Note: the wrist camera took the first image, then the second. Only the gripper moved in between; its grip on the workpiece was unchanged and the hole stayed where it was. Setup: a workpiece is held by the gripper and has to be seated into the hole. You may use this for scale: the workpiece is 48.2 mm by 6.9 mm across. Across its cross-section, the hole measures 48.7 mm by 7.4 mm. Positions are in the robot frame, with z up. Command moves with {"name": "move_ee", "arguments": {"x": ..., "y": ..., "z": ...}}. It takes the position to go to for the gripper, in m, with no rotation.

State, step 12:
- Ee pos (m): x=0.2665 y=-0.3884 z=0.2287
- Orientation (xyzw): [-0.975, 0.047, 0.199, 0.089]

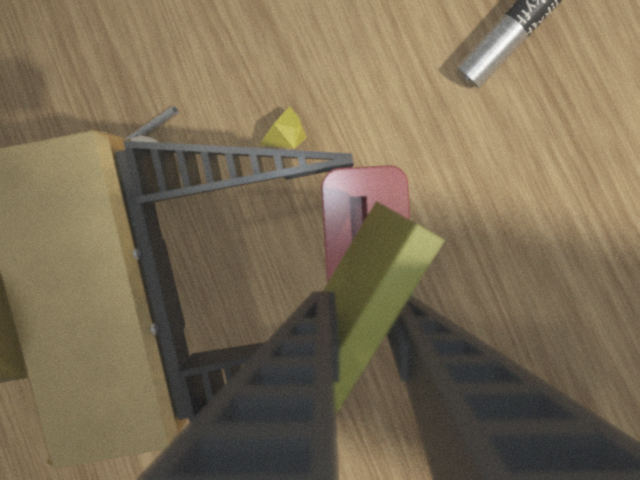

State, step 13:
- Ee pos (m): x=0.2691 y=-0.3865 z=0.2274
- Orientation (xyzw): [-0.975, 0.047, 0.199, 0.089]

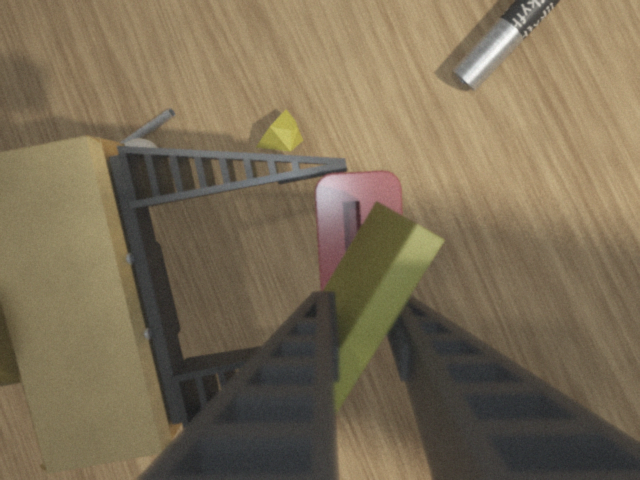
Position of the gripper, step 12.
x=0.2665 y=-0.3884 z=0.2287
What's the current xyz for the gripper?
x=0.2691 y=-0.3865 z=0.2274
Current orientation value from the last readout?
[-0.975, 0.047, 0.199, 0.089]
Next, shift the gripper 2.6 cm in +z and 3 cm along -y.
{"name": "move_ee", "arguments": {"x": 0.2691, "y": -0.4165, "z": 0.2534}}
